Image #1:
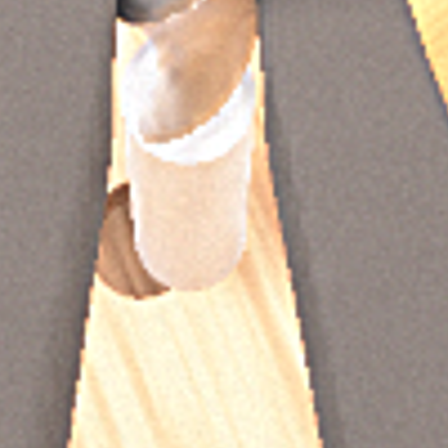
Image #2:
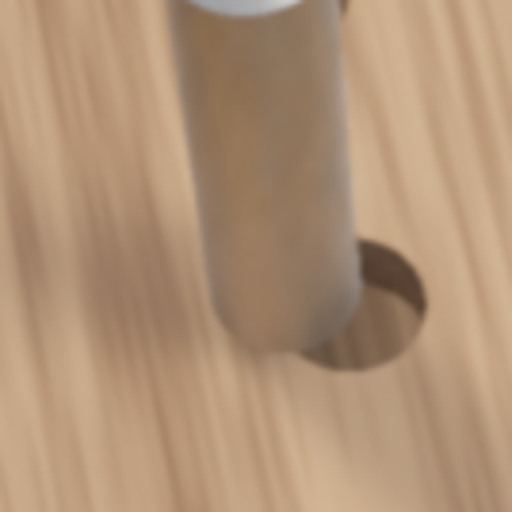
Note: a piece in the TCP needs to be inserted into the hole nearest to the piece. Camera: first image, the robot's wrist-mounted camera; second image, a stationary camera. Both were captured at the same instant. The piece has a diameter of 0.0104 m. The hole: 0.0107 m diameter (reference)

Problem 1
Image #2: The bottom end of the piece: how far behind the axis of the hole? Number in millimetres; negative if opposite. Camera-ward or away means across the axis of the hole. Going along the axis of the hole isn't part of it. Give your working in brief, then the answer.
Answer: Image #2: bottom at (285, 294), hole at (350, 304)
Image #1: bottom at (190, 233), hole at (142, 237)
Let g be the gap along the axis, d the offset away from image #2's camera, and s the offset to the right in image #2
s ≈ -4.4 mm
In image #2 it looks 1.0 mm out along the axis: 0.49 g + 0.87 d + 0.01 s = 1.0
In image #1 it looks -0.3 mm out along the axis: 0.24 g - 0.95 d - 0.18 s = -0.3
Solving: g = 0.1 mm, d = 1.2 mm
So: 1.2
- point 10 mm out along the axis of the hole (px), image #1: (139, 207)
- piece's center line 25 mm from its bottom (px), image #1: (189, 156)
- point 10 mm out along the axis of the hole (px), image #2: (344, 231)
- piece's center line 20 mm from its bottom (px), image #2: (267, 139)
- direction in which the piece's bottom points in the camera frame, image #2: [-0.01, 0.35, 0.94]
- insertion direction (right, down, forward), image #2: [-0.01, 0.34, 0.94]
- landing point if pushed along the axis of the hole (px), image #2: (285, 295)
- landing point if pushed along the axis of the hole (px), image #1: (190, 234)
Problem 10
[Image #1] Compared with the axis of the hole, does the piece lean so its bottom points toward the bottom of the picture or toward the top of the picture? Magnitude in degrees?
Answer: 0°
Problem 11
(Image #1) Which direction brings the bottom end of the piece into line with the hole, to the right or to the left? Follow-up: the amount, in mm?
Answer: left, 4.5 mm
